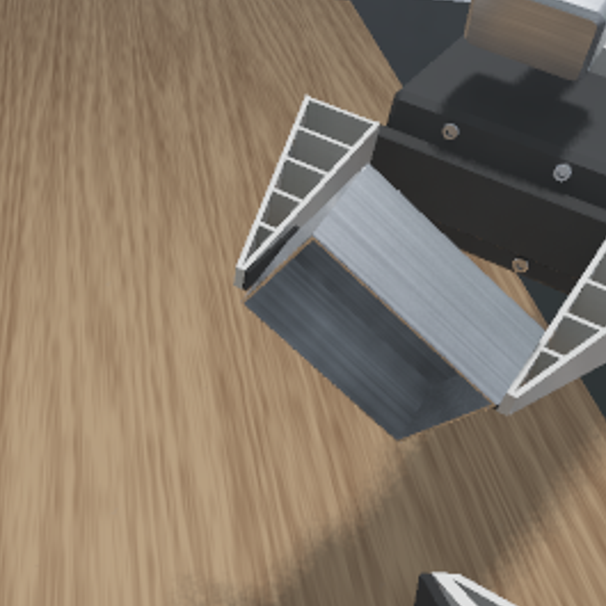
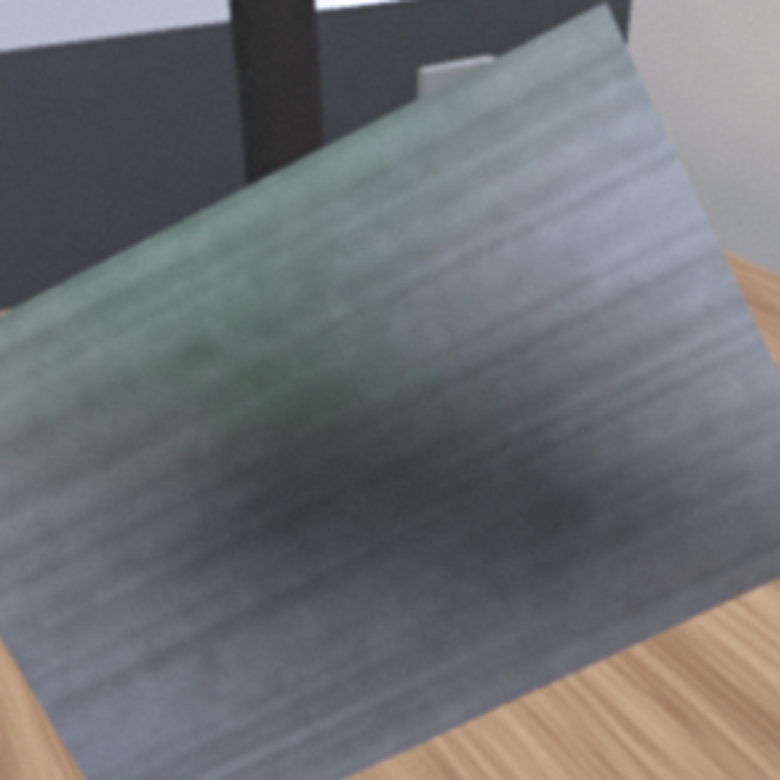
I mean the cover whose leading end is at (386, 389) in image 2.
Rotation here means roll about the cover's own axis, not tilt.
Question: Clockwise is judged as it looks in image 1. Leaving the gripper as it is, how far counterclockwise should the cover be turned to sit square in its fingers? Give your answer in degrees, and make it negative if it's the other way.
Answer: +29
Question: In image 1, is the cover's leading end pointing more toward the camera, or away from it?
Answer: Toward
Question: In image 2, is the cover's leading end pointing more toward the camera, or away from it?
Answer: Away
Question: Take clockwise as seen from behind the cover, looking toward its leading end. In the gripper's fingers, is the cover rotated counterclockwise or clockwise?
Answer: Counterclockwise
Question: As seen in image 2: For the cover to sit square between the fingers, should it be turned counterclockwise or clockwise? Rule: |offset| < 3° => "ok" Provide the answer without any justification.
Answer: Clockwise
